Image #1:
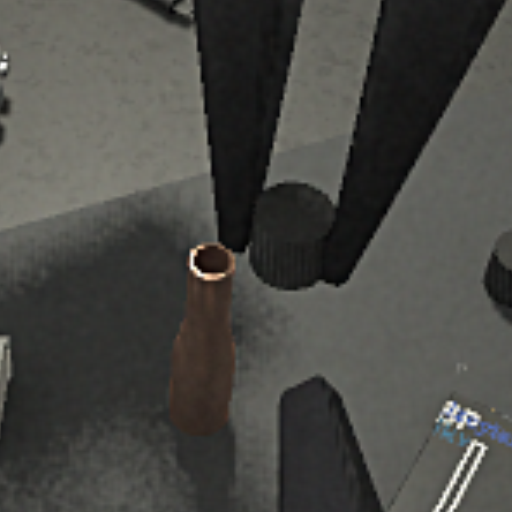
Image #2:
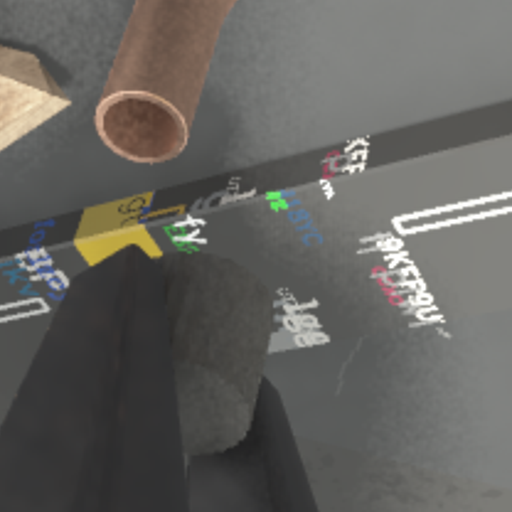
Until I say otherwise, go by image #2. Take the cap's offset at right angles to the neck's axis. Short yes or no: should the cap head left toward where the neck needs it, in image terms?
Yes
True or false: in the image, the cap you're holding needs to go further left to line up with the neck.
True
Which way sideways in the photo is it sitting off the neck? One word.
right
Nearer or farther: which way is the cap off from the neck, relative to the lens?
Farther
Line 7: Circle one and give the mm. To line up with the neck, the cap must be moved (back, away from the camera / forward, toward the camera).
Forward, toward the camera, 12.1 mm
